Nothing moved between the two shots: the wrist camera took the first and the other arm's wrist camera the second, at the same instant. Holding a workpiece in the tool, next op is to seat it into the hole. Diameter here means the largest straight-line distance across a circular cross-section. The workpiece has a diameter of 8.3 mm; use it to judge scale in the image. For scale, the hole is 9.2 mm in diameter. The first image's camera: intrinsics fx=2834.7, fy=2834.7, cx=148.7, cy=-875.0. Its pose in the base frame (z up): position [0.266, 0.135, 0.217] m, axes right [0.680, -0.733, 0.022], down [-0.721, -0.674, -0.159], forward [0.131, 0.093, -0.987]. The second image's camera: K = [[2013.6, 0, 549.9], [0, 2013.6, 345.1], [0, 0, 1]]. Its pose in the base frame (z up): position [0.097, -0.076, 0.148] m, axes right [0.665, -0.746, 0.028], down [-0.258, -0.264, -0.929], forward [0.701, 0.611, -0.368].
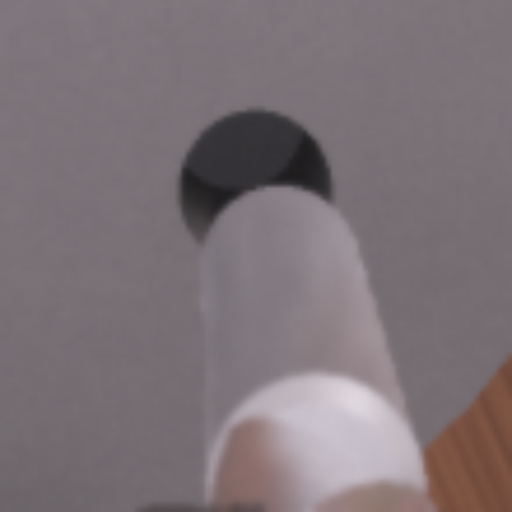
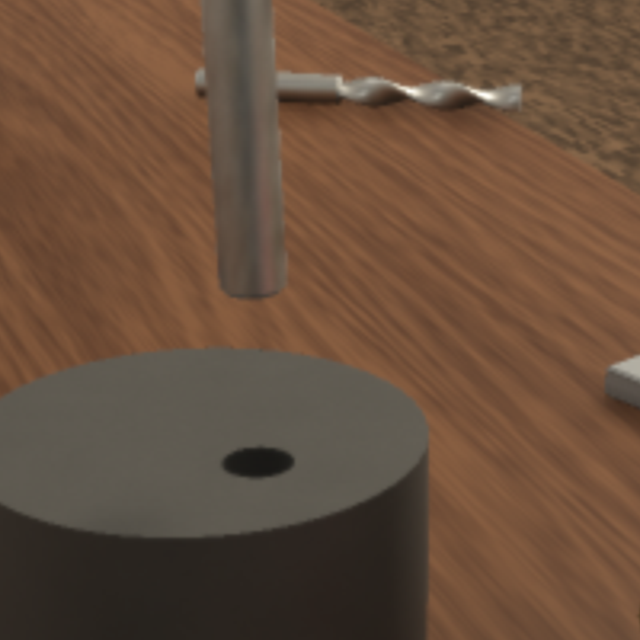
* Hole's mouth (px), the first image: (255, 190)
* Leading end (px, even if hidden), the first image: (279, 267)
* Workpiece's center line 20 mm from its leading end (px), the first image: (295, 359)
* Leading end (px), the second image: (253, 290)
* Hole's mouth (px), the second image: (258, 462)
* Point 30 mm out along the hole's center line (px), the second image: (251, 236)
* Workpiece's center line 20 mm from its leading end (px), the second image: (244, 131)
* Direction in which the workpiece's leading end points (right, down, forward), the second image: [0.01, 0.94, 0.34]
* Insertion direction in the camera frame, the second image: [-0.03, 0.93, 0.37]
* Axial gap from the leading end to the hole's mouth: 2.27 cm
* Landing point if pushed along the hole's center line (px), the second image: (258, 459)
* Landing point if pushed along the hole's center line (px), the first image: (254, 176)
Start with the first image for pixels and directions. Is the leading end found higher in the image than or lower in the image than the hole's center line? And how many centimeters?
0.08 cm higher
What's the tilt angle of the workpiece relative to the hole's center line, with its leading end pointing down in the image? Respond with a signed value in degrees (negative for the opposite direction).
2
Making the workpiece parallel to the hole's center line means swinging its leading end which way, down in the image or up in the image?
Up
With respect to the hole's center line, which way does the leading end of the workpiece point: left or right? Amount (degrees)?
2 degrees right
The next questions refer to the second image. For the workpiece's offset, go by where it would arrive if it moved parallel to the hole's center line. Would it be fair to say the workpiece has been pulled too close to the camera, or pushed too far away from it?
pushed
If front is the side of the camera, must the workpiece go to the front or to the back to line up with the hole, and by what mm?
To the front, 0.8 mm.
